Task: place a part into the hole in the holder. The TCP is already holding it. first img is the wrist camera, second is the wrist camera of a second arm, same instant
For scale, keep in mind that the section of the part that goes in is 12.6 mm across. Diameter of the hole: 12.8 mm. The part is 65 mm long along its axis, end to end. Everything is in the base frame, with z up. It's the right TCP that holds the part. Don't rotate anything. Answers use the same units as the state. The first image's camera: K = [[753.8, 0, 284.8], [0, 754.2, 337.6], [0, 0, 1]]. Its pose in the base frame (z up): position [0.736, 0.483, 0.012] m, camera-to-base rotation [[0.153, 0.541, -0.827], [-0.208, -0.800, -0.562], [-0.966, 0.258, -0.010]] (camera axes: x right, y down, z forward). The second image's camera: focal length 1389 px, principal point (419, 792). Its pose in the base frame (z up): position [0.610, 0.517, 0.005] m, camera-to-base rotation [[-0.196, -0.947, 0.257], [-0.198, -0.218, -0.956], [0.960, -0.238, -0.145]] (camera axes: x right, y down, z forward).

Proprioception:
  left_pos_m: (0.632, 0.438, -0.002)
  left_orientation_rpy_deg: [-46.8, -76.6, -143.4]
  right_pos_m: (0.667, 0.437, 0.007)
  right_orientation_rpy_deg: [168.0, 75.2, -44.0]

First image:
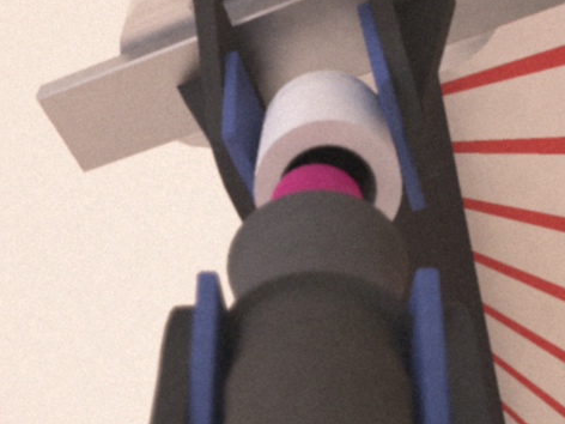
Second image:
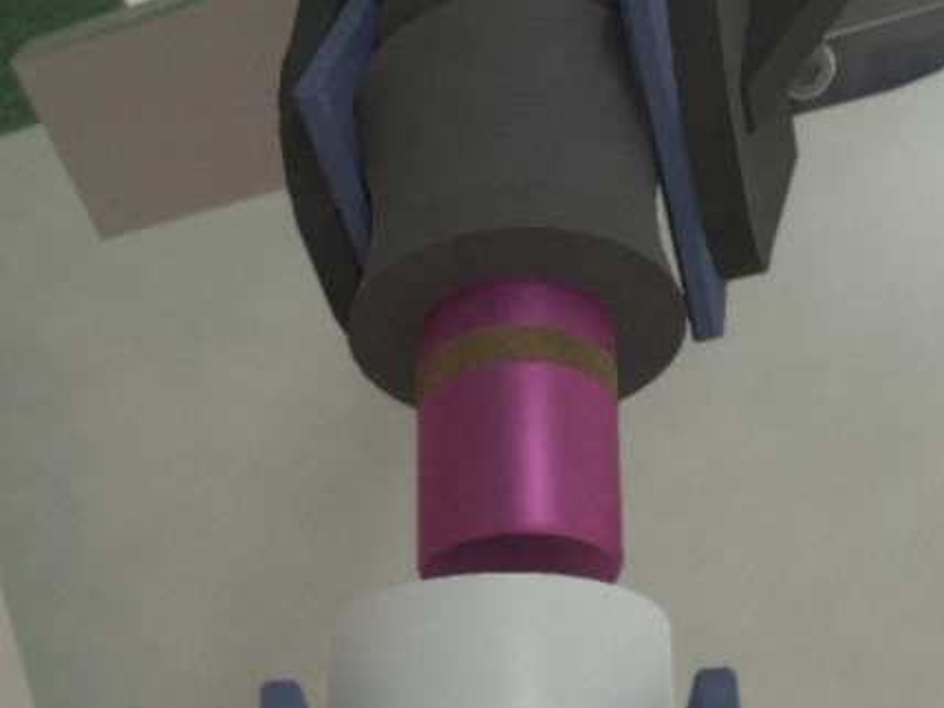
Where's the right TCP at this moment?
(0.667, 0.437, 0.007)
